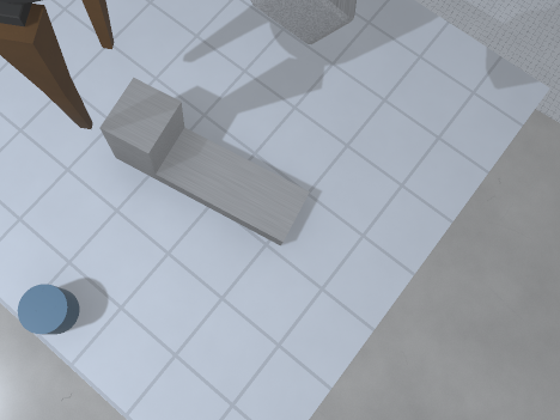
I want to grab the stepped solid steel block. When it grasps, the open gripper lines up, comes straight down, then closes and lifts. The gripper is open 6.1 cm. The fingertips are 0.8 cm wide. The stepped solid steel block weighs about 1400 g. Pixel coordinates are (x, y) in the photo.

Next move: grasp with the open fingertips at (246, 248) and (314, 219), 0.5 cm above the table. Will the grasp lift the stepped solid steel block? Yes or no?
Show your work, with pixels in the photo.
Way in: clear.
The fingers overlap it by 1.0 cm from their tips.
They meet a corner or a slope.
That's too steep for friction to hold.
Answer: No
